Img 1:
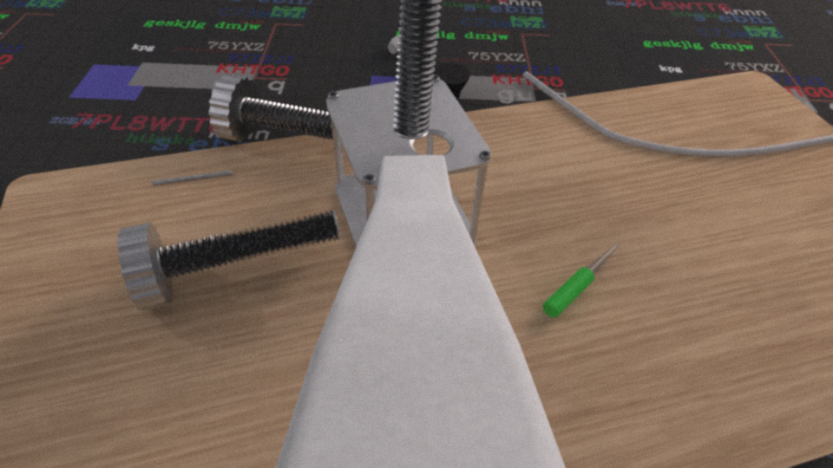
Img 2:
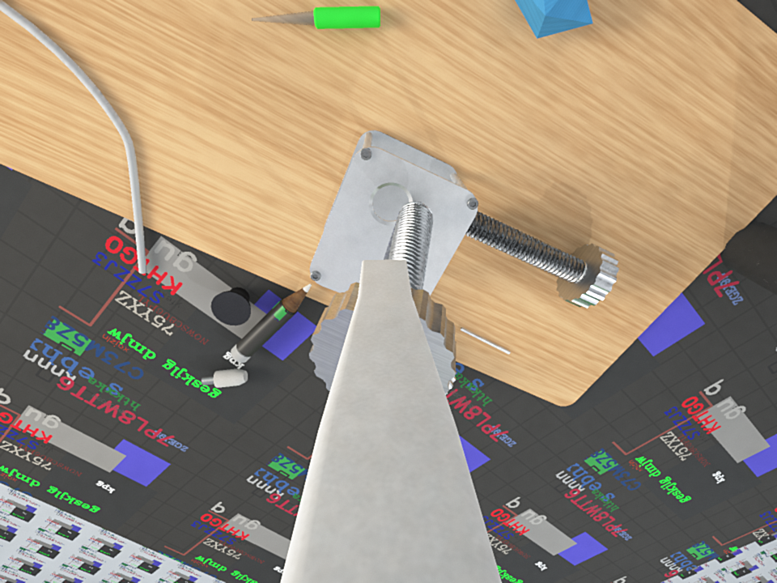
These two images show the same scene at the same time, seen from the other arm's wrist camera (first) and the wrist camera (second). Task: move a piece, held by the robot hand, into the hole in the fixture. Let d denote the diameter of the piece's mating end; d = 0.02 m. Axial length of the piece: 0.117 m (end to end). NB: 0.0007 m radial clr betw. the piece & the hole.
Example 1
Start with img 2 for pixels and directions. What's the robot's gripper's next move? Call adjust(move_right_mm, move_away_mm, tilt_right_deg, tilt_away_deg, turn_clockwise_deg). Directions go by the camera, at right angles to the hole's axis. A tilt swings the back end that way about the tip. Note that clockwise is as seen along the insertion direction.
adjust(-12.8, -6.0, 11, -4, 0)
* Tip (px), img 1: [410, 131]
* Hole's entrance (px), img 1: [431, 142]
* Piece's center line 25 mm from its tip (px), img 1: [414, 88]
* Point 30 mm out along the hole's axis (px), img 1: [434, 98]
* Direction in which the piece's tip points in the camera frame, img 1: [-0.08, 0.80, 0.59]
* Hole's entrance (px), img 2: [390, 204]
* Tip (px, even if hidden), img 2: [415, 217]
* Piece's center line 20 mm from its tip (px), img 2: [412, 233]
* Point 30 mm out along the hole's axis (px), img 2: [392, 221]
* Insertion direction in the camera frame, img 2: [-0.02, -0.47, 0.88]
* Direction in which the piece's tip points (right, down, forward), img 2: [0.15, -0.56, 0.82]
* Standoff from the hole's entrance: 12.4 mm
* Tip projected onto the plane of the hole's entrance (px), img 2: [414, 210]
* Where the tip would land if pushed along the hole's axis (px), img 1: [410, 149]
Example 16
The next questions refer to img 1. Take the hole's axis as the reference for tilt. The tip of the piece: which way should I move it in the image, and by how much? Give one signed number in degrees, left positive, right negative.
-2°
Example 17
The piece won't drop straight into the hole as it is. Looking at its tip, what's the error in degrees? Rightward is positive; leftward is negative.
-2°
